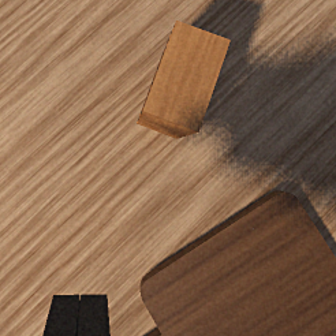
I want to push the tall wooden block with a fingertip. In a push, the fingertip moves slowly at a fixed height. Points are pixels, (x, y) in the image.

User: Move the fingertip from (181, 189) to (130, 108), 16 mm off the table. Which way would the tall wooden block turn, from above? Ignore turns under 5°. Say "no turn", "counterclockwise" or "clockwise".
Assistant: clockwise
